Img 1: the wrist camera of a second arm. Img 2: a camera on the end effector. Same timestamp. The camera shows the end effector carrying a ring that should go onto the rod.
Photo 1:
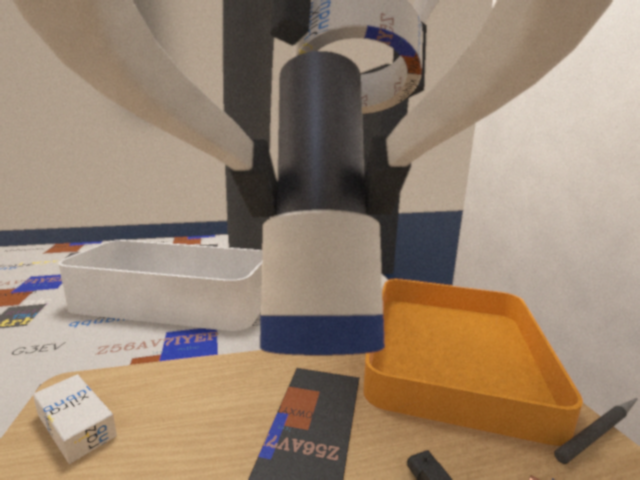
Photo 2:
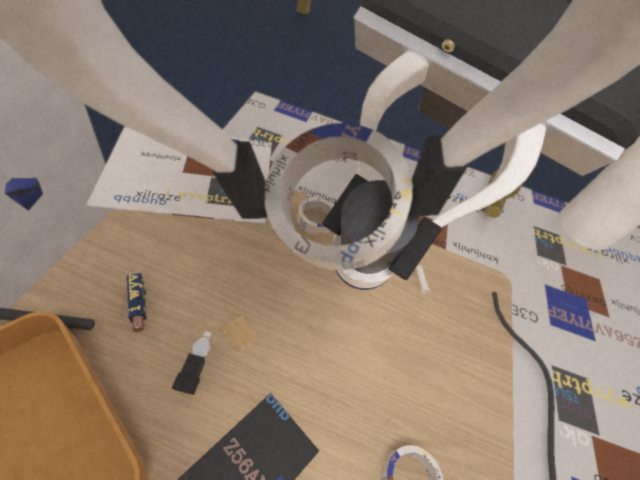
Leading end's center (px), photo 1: [355, 77]
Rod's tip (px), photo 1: [320, 79]
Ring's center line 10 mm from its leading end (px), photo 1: [357, 51]
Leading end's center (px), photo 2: [340, 205]
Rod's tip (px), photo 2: [379, 216]
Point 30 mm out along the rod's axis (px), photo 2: [393, 178]
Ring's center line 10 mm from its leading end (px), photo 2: [337, 194]
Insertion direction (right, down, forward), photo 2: [0.05, 0.23, 0.97]
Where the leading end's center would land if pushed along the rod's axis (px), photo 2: [340, 210]
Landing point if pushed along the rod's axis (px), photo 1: [356, 89]

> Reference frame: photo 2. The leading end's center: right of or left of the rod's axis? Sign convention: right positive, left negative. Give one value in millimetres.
-12.7

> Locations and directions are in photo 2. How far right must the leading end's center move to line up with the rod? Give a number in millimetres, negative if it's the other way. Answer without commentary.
12.7

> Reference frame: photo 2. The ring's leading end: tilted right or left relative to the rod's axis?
Right

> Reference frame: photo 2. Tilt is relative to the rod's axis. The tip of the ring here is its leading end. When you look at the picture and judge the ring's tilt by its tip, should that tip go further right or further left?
The tip should go further left.
